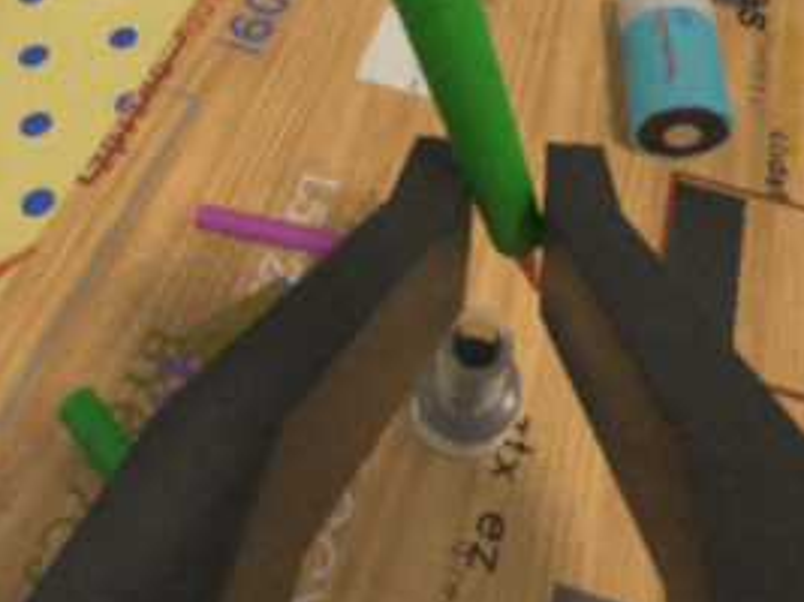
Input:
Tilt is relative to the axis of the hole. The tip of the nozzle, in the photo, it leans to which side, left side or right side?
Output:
right
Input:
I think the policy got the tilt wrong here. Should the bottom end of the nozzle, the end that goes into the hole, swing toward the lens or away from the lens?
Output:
toward
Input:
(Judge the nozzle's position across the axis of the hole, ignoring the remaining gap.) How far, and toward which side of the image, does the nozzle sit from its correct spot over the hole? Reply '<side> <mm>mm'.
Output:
right 9.5mm
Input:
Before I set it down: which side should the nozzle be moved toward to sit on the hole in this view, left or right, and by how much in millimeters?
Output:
Left, 9.5 millimeters
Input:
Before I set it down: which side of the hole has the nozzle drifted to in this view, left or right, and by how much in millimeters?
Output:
Right, 9.5 millimeters
